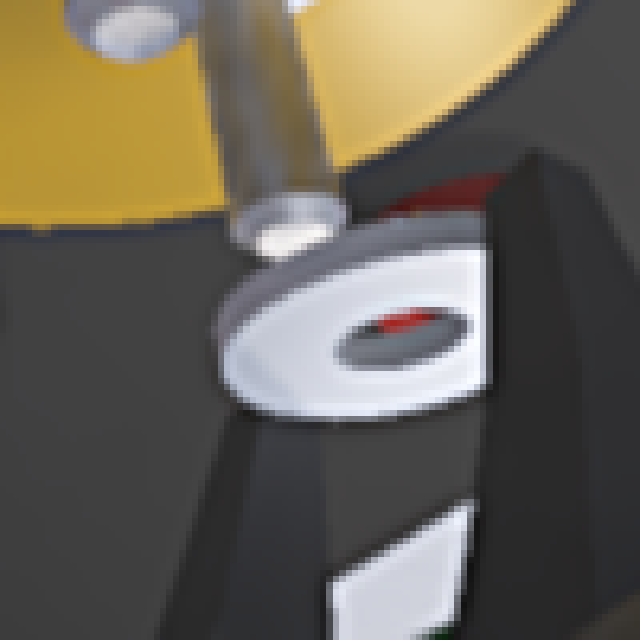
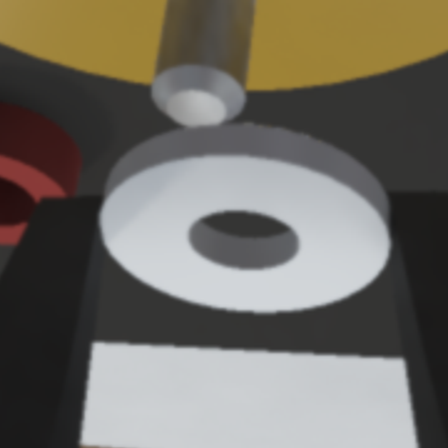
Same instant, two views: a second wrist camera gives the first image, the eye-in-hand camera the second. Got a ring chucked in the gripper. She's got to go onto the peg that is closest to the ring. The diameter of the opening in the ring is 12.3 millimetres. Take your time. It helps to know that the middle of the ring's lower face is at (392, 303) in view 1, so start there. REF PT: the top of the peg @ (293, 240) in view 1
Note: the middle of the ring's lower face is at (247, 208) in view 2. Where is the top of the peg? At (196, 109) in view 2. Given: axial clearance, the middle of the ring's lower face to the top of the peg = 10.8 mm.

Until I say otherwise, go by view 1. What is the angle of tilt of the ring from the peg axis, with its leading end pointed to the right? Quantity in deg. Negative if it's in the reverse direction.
0.0
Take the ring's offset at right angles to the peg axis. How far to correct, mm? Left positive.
7.1 mm
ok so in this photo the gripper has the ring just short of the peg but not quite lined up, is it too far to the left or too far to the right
too far to the right
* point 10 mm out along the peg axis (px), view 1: (315, 325)
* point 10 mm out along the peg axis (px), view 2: (185, 182)
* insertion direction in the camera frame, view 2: [0.09, -0.81, 0.59]
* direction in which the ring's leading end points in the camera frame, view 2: [0.09, -0.81, 0.59]
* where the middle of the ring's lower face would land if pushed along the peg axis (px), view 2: (255, 130)
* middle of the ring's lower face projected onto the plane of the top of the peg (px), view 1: (365, 211)
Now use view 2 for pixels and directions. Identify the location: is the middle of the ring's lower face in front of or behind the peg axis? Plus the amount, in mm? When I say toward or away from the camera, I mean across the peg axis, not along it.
behind, 2.5 mm
